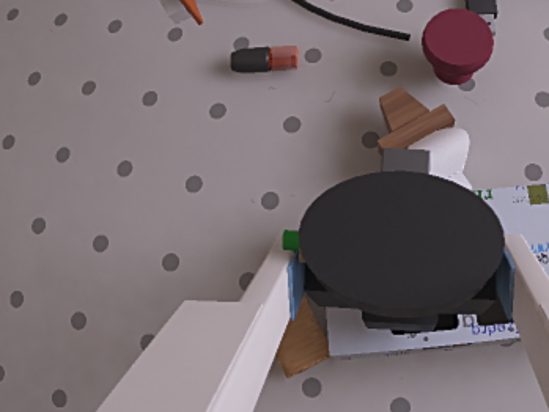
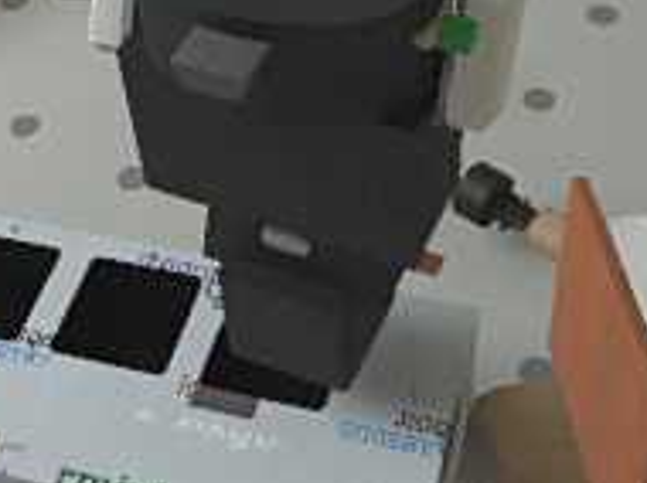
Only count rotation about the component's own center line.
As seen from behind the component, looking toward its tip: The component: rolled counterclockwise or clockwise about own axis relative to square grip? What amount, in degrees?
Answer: Clockwise, 3.0°
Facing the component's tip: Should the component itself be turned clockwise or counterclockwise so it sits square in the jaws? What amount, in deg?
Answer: Clockwise, 3.0°
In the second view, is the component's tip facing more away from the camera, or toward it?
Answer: Away
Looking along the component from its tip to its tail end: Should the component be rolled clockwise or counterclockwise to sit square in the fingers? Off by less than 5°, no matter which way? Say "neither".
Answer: neither
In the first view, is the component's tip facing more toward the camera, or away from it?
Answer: Away
